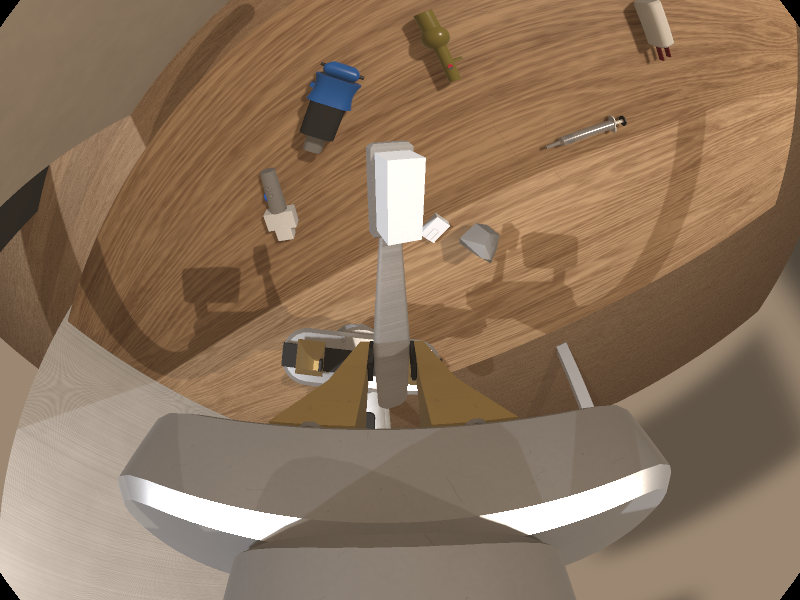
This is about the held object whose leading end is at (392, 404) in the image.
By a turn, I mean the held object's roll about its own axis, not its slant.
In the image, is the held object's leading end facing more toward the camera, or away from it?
away

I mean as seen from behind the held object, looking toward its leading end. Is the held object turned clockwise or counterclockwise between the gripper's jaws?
counterclockwise

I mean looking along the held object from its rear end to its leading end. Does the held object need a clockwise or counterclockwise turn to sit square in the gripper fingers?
clockwise
